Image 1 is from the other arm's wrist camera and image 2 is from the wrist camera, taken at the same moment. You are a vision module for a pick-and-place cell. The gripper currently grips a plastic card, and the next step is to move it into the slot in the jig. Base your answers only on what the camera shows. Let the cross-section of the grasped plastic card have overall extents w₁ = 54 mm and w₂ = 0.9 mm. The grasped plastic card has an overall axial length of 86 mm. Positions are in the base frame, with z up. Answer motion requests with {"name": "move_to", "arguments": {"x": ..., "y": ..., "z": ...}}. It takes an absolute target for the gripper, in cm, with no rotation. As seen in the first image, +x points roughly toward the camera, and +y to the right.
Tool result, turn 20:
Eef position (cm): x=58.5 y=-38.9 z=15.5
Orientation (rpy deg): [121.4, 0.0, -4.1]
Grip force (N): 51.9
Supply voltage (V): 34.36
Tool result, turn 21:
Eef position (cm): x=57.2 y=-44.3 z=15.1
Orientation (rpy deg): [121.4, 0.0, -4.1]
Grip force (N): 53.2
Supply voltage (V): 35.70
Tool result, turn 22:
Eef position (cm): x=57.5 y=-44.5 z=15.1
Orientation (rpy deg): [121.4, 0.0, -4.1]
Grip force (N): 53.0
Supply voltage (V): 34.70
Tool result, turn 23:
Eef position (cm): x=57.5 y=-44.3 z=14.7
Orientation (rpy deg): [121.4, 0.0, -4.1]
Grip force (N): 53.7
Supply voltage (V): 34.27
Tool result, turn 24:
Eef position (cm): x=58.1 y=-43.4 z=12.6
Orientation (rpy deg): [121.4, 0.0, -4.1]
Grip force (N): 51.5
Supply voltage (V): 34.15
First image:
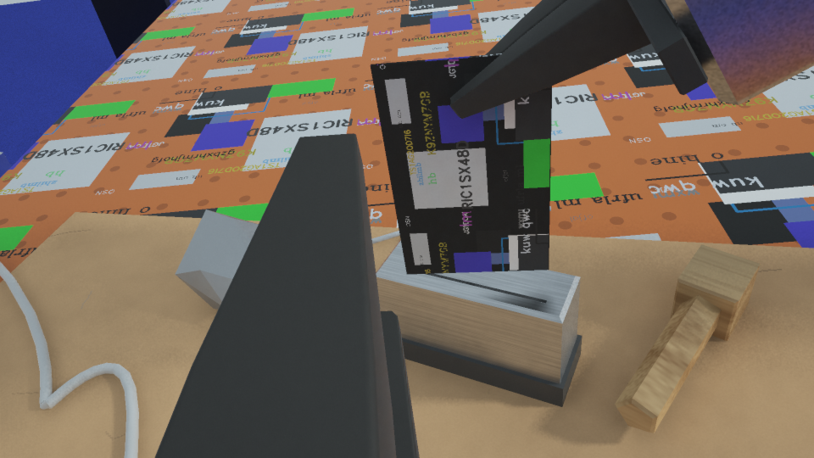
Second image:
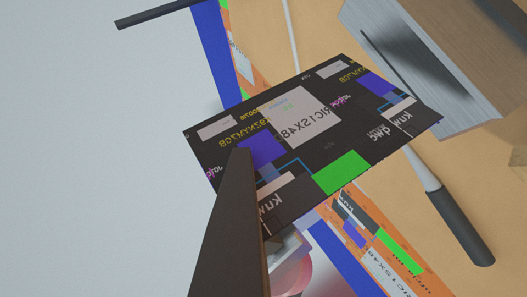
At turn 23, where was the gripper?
x=57.5 y=-44.3 z=14.7
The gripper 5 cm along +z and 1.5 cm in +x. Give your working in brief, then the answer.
Now at x=58.1 y=-43.4 z=12.6
Move by x=1.5 y=0.0 z=5.0
x: 58.1 + 1.5 = 59.6
y: -43.4 + 0.0 = -43.4
z: 12.6 + 5.0 = 17.6
=> {"name": "move_to", "arguments": {"x": 59.6, "y": -43.4, "z": 17.6}}
